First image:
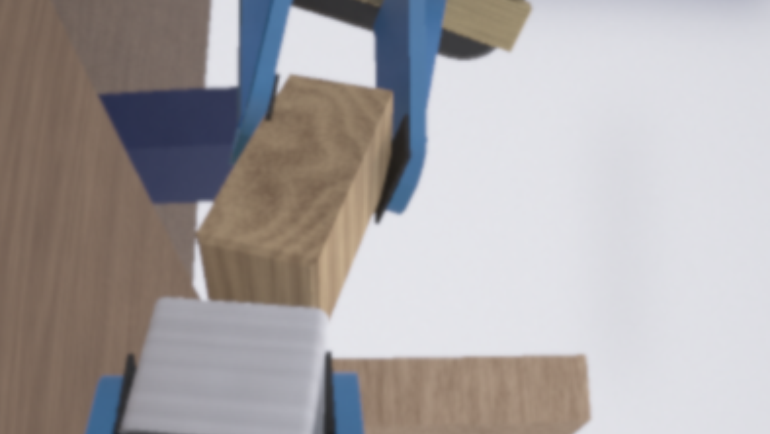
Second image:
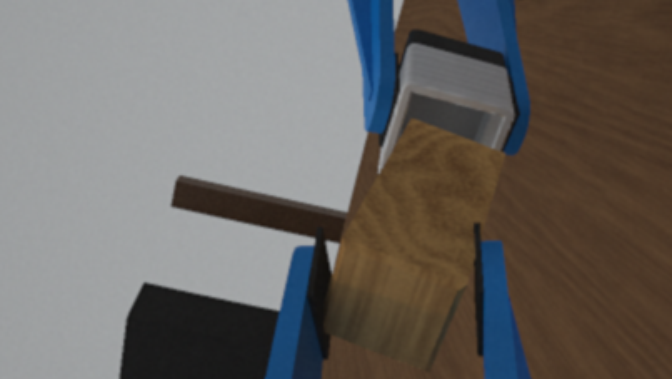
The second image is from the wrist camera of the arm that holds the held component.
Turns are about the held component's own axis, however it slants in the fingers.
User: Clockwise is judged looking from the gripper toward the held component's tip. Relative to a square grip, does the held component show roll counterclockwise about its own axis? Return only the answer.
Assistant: no
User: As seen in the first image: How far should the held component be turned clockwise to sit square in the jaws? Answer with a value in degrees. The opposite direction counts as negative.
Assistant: 19
